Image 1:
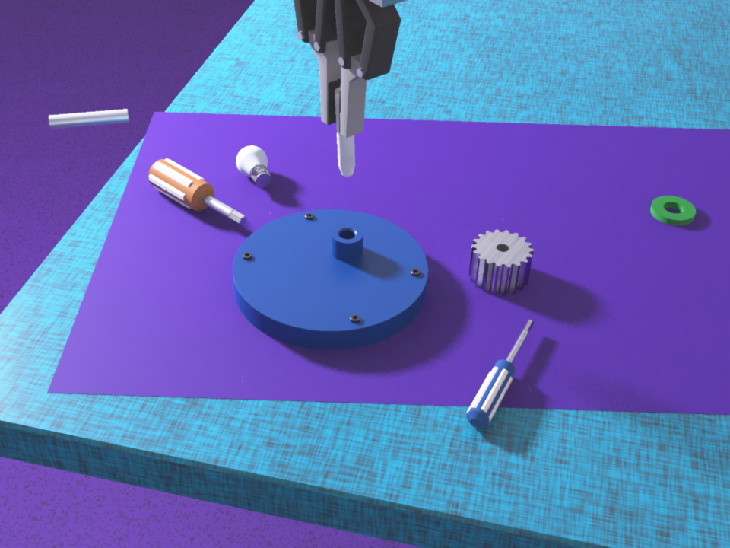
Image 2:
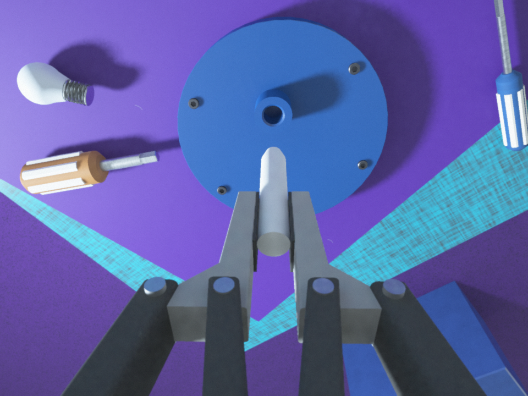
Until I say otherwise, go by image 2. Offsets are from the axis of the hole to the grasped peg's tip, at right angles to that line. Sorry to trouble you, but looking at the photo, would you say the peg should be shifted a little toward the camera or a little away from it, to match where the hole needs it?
toward

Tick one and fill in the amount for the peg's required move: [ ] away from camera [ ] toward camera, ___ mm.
Toward camera, 1.1 mm

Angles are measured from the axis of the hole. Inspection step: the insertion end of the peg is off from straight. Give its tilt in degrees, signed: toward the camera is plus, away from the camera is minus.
4°

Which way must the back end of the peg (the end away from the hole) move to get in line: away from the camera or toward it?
Toward it
